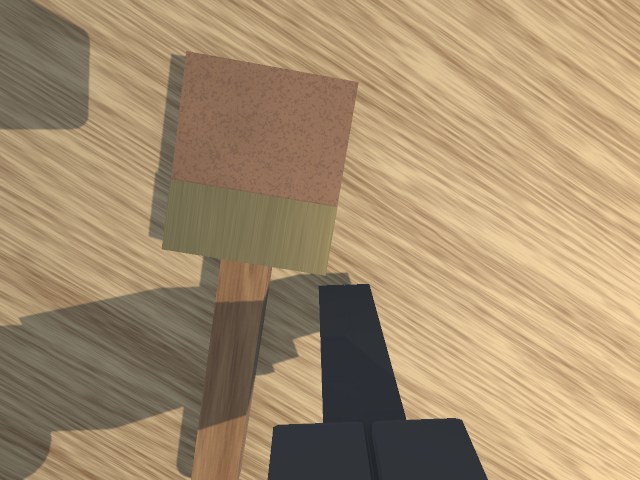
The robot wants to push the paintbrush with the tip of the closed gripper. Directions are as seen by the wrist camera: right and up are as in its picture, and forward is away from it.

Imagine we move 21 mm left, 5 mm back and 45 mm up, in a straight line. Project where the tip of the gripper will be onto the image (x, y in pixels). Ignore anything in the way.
[291, 189]

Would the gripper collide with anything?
Yes

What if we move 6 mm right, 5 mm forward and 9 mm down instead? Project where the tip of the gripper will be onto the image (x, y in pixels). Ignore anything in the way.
[356, 320]
